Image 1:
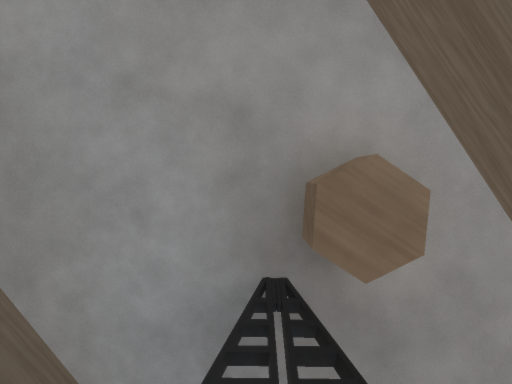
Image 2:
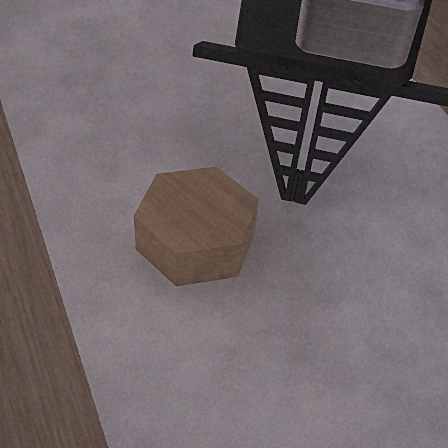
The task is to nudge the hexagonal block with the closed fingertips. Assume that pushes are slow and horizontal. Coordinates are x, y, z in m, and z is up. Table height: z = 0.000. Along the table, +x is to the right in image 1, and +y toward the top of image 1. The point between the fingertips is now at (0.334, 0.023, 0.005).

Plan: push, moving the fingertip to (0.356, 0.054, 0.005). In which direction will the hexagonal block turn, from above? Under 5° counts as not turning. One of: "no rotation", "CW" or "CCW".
CW
